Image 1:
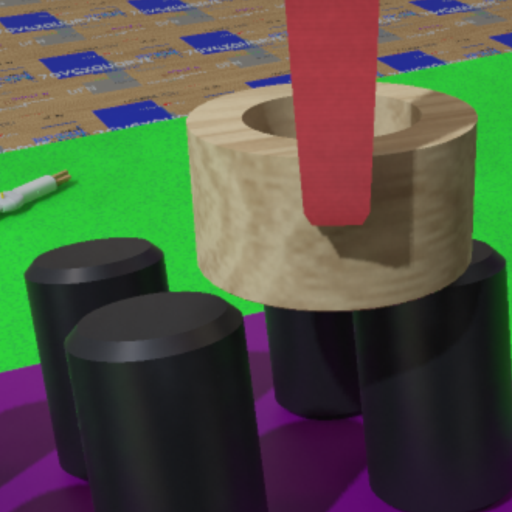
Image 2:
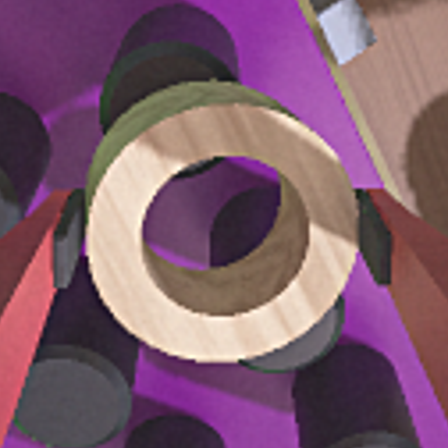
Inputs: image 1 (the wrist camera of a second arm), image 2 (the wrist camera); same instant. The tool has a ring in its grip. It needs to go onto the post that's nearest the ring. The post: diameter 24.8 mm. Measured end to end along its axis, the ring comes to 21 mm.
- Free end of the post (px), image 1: (425, 253)
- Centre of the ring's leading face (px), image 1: (334, 251)
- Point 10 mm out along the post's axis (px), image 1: (421, 191)
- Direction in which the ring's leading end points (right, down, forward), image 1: [0.01, 0.92, 0.39]
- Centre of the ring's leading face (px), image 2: (206, 199)
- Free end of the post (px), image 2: (170, 115)
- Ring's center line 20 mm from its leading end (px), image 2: (224, 235)
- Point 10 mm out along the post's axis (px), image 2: (168, 132)
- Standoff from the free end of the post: 3.3 mm
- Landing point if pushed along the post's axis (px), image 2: (206, 192)
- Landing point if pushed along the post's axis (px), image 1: (336, 272)
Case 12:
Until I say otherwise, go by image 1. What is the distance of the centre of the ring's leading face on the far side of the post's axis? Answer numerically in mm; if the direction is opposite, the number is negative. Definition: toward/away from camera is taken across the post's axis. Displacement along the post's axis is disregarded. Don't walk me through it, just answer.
-6.1
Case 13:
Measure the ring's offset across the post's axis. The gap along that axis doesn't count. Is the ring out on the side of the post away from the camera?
No
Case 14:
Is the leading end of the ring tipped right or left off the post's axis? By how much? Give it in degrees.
Left, 5 degrees
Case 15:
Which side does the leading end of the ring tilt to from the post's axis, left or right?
Left
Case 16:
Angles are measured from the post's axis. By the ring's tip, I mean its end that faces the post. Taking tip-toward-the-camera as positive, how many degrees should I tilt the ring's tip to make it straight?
8 degrees
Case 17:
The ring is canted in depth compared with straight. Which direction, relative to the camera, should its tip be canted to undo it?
Toward the camera
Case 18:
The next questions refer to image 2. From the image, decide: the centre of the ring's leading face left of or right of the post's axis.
Right
